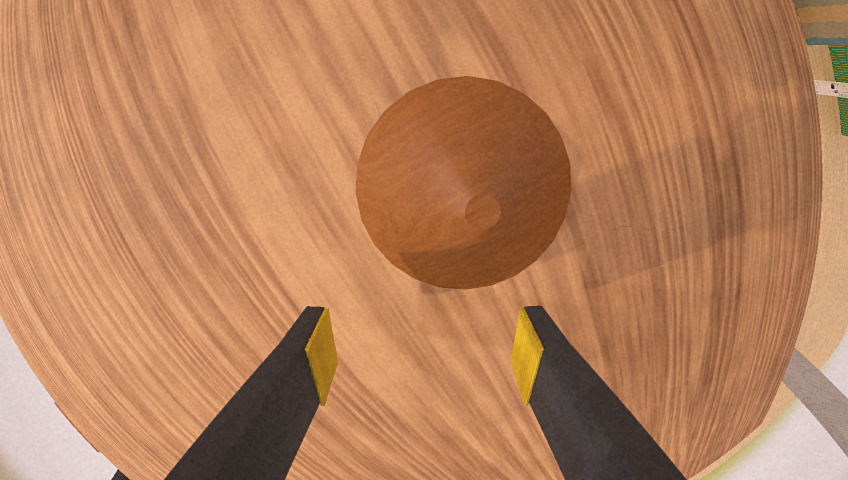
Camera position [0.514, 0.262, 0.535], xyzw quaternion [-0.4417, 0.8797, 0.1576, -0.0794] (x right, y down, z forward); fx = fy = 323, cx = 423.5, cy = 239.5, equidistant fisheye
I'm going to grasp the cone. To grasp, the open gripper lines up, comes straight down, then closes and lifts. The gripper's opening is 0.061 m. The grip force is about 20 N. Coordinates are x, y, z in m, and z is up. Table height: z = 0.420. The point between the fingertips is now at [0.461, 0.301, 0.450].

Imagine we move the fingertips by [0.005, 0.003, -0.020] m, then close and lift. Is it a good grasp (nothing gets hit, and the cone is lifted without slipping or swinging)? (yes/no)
no

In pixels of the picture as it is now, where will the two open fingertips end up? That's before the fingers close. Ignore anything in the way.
[330, 299] and [489, 300]

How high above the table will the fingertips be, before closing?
0.010 m
